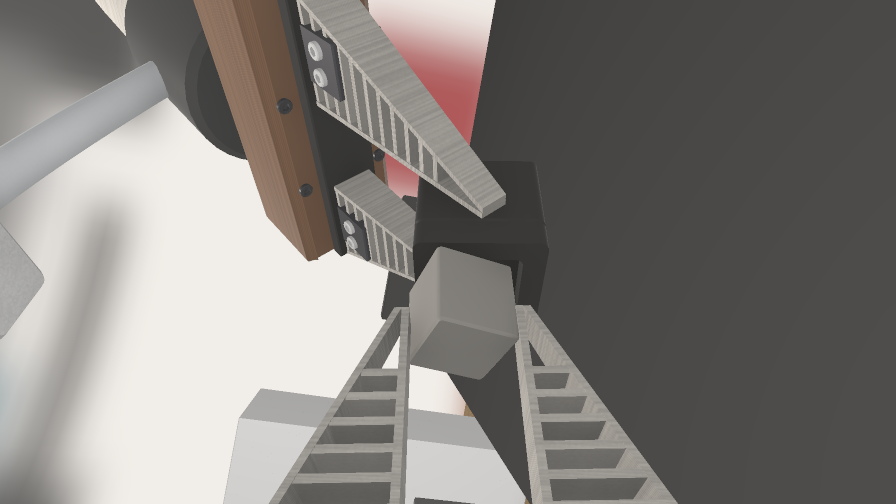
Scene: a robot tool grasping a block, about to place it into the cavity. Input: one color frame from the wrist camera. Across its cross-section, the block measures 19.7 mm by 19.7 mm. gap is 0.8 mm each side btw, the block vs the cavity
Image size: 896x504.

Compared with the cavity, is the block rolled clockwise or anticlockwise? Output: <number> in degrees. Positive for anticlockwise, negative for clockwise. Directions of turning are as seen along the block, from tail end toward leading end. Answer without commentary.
-24

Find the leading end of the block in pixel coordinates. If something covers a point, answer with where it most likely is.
x=459, y=279

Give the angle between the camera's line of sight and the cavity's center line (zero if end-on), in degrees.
50

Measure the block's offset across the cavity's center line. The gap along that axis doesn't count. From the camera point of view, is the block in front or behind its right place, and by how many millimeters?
In front, 5 mm

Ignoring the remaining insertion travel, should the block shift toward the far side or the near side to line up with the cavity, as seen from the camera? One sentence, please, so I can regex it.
It should shift toward the far side.

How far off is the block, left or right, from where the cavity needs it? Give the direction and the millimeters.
5 mm left

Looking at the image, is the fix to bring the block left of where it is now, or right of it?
The fix is to bring it right.

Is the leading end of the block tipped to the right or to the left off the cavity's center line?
Left

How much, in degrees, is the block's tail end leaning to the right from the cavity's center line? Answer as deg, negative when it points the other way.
+2

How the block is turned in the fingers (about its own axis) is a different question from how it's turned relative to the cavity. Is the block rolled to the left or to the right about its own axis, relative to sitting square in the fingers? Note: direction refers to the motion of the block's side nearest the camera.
Right

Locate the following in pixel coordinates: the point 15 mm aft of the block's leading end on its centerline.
x=460, y=328

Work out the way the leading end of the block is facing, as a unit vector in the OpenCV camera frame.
[-0.01, -0.73, 0.69]

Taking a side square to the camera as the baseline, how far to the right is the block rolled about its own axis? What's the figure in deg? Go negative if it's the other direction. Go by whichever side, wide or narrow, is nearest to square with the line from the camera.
+26

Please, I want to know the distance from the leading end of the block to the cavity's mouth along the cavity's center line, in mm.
1

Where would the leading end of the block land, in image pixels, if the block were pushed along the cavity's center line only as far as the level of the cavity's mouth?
x=459, y=275

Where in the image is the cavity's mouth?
x=478, y=287

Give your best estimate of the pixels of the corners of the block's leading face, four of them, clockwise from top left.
x=439, y=245, x=509, y=266, x=475, y=309, x=411, y=292

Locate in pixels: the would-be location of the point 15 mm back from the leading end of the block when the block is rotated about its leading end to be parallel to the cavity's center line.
x=458, y=328
